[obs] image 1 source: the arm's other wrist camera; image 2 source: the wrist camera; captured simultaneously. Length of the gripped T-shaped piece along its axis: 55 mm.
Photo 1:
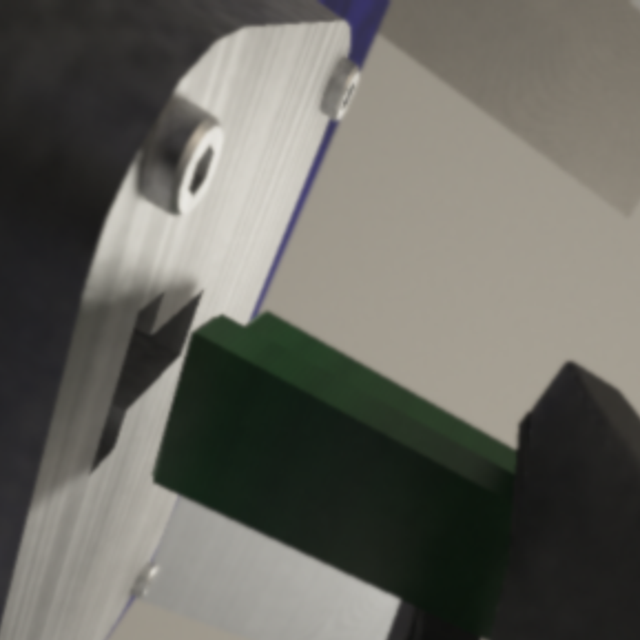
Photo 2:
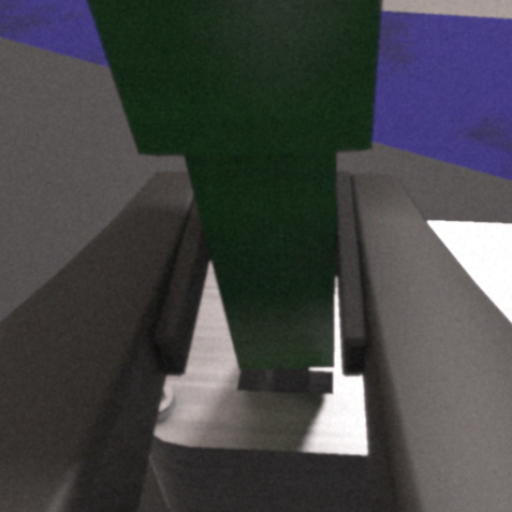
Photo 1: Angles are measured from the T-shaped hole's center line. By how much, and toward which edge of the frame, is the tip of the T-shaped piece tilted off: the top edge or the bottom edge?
2° toward the top edge
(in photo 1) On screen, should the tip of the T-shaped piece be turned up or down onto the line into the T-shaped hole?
down
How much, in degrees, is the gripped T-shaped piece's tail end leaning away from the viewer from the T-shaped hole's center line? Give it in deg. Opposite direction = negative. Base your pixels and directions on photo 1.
-6
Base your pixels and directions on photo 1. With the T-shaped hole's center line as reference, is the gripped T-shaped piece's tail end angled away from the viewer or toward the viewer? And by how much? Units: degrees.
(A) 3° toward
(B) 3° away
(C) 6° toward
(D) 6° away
C
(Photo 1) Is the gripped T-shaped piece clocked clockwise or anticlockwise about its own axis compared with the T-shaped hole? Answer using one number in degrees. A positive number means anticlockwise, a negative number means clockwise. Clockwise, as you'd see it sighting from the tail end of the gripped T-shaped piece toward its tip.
2
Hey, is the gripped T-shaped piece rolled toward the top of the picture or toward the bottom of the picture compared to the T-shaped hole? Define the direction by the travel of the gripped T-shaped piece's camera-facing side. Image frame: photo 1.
Down
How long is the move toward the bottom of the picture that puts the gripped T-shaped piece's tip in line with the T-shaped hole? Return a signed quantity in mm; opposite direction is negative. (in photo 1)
0.9
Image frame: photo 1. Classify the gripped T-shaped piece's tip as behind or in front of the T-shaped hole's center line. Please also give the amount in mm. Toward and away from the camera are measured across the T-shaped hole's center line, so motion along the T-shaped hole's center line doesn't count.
Behind, 1.2 mm
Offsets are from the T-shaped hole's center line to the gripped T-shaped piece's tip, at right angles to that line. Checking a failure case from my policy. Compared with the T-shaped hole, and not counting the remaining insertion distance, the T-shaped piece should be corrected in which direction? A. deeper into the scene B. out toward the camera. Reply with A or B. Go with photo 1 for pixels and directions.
B
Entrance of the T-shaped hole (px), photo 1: (156, 357)
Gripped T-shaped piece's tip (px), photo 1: (213, 371)
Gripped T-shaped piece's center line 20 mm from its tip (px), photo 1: (456, 498)
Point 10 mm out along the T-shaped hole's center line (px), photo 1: (295, 425)
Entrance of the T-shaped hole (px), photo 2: (288, 352)
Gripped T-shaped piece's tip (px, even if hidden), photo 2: (288, 329)
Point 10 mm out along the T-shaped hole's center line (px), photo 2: (287, 306)
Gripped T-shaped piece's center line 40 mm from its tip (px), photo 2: (261, 78)
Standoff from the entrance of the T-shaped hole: 3.4 mm
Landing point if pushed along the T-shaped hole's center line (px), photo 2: (288, 343)
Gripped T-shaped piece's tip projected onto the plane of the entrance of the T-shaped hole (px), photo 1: (165, 347)
